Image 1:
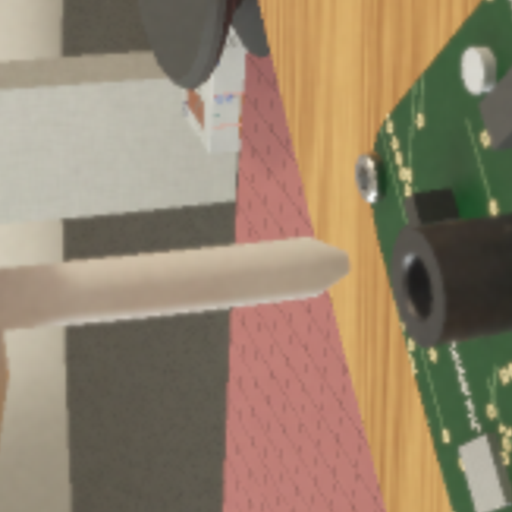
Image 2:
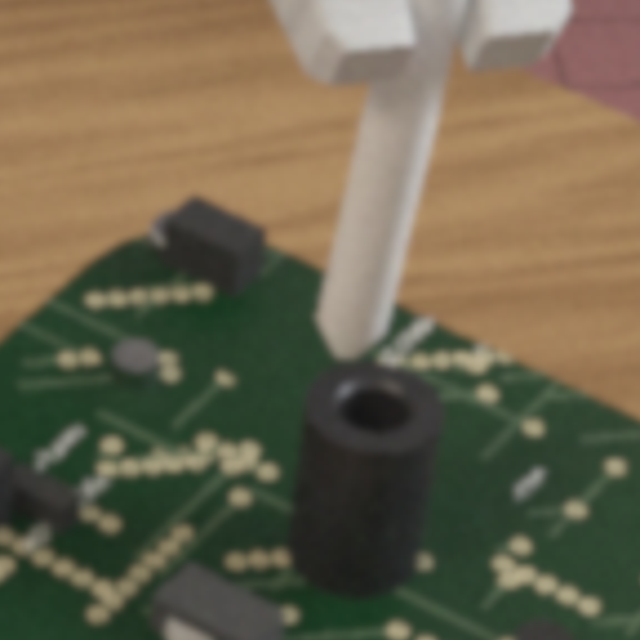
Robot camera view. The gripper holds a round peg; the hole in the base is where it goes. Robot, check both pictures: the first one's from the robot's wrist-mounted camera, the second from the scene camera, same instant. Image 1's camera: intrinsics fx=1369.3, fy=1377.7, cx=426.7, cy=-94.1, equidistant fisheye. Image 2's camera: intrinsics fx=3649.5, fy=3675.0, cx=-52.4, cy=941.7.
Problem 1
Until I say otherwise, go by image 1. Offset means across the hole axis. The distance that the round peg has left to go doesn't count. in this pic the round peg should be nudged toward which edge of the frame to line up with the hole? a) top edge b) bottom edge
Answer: b

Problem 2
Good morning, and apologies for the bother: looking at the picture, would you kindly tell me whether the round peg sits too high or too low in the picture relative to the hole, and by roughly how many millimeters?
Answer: Too high, by 3 mm

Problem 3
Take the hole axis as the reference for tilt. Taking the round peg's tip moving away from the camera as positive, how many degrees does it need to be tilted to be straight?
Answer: 6°
